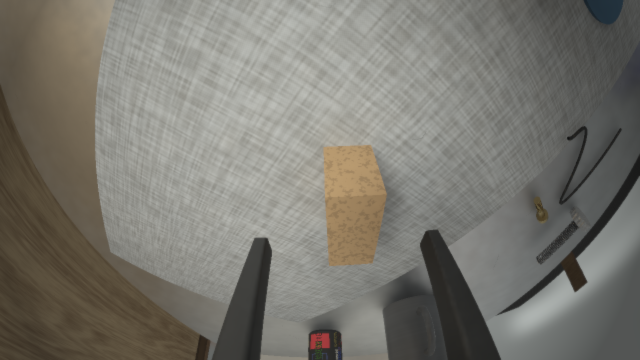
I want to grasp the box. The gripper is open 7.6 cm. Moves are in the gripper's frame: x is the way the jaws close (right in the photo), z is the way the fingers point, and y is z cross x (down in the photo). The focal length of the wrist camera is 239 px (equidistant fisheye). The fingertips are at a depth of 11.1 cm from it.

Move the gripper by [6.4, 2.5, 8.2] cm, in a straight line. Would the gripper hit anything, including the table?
Yes.

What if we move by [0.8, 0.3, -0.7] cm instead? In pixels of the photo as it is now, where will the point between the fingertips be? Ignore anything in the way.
[367, 257]

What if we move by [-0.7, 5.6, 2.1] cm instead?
[331, 263]
